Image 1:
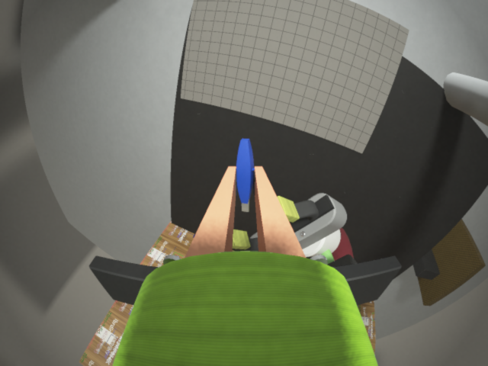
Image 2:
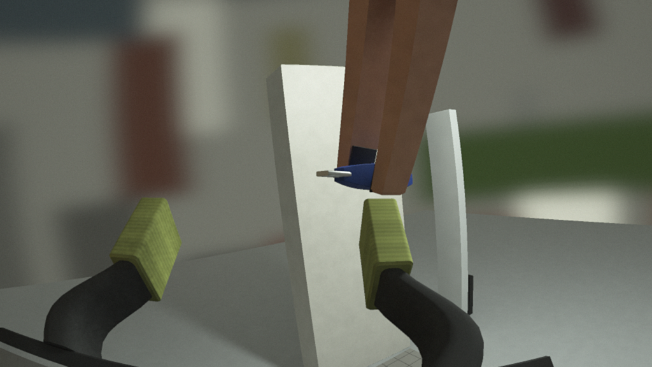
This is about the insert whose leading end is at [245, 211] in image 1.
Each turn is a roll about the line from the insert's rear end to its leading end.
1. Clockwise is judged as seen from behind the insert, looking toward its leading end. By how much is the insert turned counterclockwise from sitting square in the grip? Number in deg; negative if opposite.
-16

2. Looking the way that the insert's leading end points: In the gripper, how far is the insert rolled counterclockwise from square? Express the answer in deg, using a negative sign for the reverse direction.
-16

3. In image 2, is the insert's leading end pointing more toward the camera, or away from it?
toward

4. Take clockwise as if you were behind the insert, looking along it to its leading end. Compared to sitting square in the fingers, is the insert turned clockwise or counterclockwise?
clockwise
